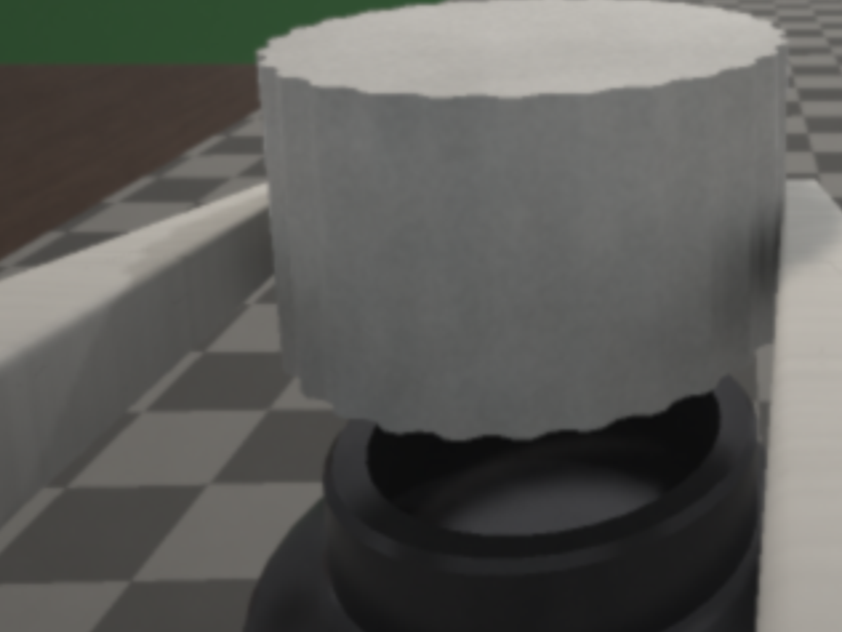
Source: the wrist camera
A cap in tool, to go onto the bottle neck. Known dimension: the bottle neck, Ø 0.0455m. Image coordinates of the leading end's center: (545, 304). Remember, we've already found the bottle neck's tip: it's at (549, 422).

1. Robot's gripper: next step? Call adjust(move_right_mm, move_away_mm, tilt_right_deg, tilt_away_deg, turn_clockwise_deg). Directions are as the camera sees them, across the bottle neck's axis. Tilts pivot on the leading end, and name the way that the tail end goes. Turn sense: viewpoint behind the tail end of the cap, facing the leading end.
adjust(0.1, 0.5, 0, 0, 0)
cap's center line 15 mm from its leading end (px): (540, 168)
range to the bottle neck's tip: 12.4 cm
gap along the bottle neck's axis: 14 mm
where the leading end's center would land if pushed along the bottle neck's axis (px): (549, 424)
